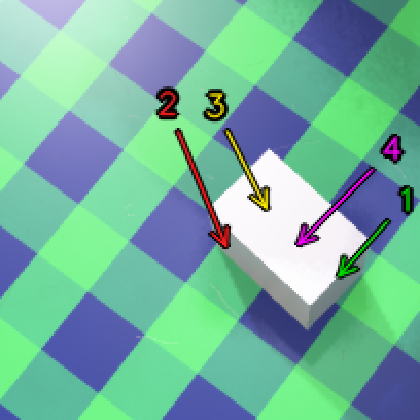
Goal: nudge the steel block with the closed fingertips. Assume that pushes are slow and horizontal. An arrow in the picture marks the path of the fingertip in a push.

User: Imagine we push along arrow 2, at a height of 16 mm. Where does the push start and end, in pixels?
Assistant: From (178, 131) to (225, 245)

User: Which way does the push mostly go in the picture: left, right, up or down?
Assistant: down

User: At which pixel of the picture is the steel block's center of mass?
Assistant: (289, 243)

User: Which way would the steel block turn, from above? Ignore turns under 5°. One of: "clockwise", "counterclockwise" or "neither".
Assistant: counterclockwise
